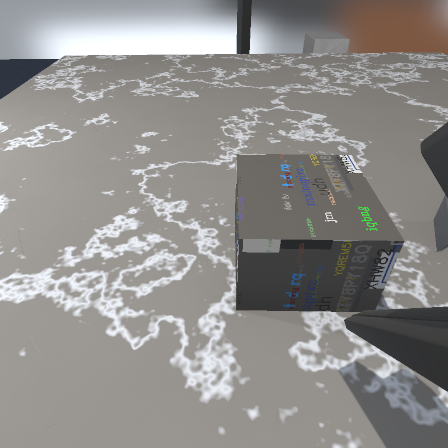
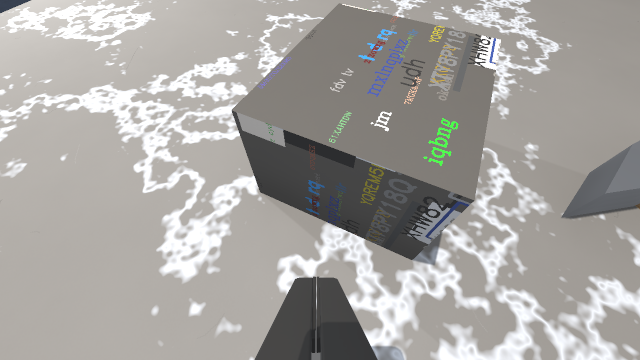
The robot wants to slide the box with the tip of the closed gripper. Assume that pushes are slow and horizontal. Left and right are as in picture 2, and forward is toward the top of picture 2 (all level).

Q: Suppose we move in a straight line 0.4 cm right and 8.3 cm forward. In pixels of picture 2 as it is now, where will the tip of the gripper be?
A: [325, 111]

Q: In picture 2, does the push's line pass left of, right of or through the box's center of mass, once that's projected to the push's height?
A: Left of it

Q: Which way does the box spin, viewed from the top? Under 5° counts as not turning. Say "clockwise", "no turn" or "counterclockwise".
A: clockwise
